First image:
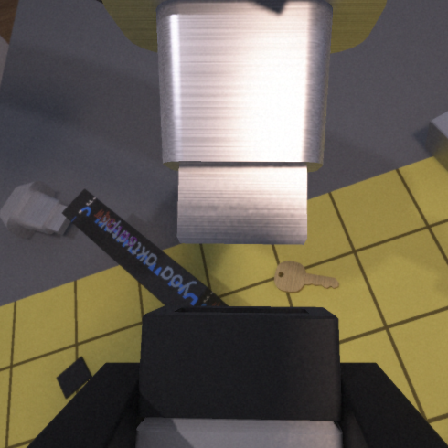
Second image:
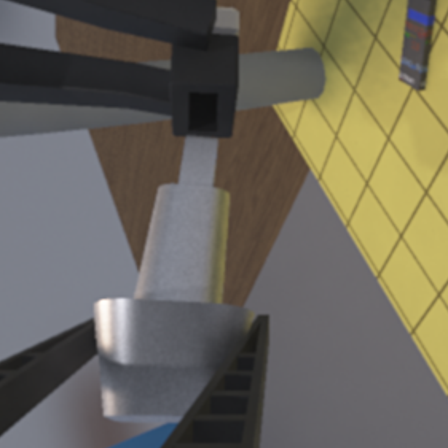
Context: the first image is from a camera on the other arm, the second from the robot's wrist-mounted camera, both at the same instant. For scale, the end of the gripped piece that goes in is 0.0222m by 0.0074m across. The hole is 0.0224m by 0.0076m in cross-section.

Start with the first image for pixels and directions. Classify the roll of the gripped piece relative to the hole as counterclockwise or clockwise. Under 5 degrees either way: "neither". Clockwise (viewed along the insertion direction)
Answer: neither
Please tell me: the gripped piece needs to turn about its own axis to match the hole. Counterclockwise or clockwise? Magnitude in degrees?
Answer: 0 degrees
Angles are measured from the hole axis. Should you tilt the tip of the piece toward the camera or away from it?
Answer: toward
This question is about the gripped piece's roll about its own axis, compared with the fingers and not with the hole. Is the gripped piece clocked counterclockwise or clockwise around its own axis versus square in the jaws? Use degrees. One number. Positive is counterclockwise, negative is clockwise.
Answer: -15
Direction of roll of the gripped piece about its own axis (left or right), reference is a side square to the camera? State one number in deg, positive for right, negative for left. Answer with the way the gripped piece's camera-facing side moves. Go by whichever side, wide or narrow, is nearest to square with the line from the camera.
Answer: -2
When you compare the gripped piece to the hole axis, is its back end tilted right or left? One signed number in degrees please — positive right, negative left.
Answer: 0
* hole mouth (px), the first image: (241, 310)
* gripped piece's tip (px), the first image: (242, 243)
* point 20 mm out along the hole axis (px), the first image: (242, 196)
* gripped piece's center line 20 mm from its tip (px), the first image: (243, 133)
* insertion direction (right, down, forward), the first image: [-0.01, 0.98, -0.21]
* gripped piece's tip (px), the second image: (201, 154)
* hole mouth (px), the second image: (203, 113)
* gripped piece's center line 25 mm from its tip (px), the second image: (187, 251)
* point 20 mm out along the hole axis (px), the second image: (201, 185)
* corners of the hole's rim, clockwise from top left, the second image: (188, 92), (220, 93), (217, 132), (188, 131)
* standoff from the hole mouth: 12 mm
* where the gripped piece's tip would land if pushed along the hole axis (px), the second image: (203, 113)
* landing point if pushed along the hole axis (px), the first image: (241, 310)
